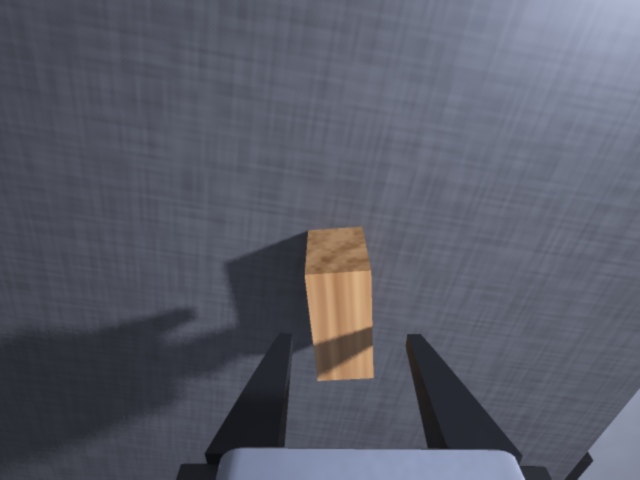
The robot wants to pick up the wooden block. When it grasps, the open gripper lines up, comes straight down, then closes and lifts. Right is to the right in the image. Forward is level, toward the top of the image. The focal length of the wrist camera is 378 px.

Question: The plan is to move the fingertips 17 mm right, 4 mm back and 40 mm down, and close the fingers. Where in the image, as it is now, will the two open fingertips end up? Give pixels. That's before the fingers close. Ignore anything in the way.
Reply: (336, 284) and (426, 284)

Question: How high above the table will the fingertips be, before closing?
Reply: 6 mm

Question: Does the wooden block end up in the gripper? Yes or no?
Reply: No

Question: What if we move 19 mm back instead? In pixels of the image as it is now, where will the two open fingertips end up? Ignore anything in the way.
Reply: (294, 375) and (401, 375)

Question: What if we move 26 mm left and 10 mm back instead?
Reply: (225, 357) and (334, 358)
